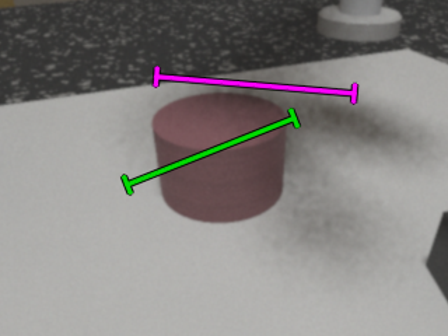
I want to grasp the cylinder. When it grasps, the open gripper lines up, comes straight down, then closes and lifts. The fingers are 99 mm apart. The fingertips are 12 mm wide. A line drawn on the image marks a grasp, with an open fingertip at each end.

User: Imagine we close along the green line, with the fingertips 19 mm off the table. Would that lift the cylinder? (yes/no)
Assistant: yes
